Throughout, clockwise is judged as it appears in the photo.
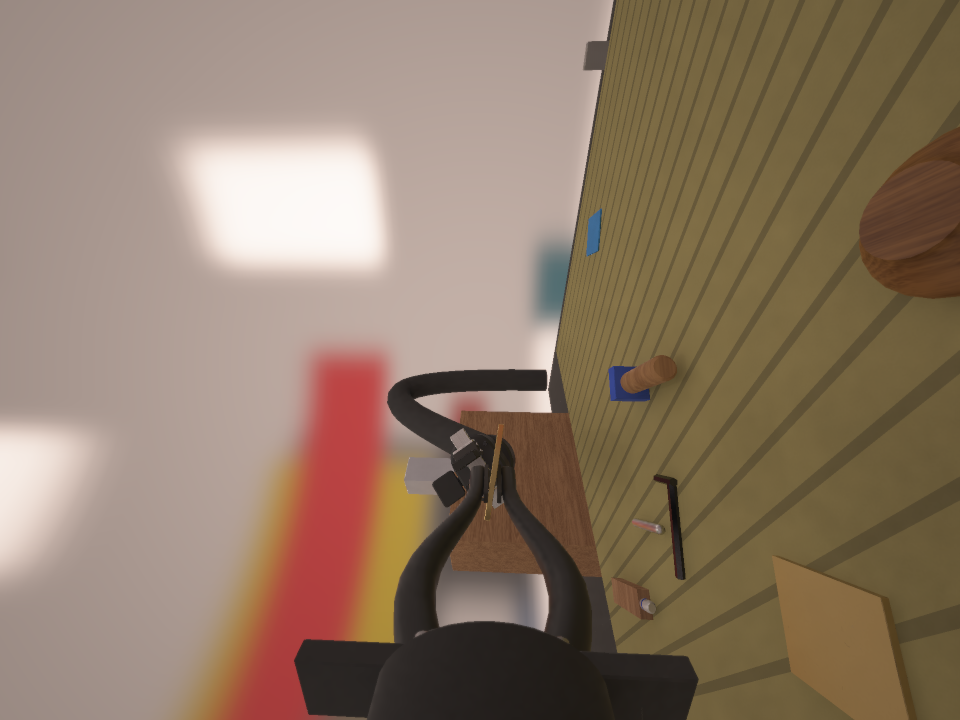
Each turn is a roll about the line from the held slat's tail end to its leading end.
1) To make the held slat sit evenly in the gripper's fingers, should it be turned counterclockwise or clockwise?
Counterclockwise
